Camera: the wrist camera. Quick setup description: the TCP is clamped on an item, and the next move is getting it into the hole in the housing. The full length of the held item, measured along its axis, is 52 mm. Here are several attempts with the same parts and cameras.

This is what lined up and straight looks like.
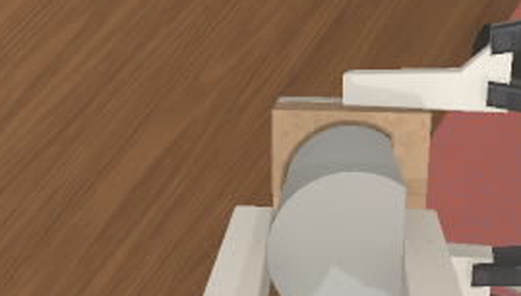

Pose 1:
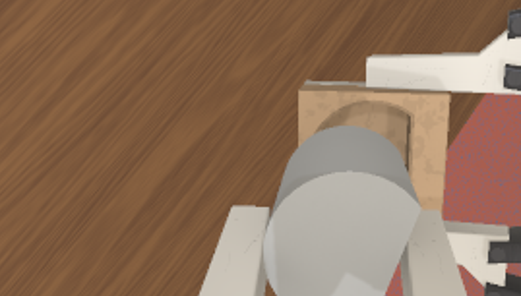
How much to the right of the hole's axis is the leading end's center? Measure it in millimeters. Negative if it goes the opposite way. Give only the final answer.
-7.3

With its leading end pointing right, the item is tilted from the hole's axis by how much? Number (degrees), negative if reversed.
-2

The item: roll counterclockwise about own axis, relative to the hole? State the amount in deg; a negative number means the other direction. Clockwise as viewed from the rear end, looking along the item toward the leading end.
-19

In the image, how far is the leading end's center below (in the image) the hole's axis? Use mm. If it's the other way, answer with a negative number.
+4.0

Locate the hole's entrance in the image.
(371, 166)

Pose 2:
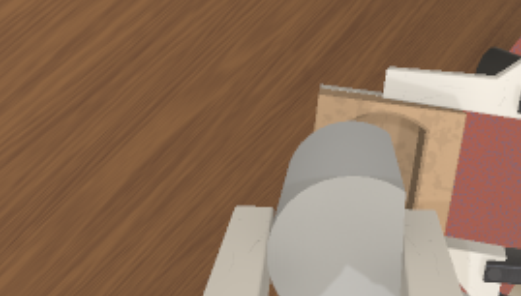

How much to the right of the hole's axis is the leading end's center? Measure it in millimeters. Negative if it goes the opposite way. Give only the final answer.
-10.0

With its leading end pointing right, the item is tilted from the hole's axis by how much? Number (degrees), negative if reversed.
0

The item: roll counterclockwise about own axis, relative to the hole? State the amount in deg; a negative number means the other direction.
+6

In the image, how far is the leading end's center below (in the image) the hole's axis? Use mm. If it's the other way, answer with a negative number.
-0.9

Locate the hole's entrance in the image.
(382, 176)
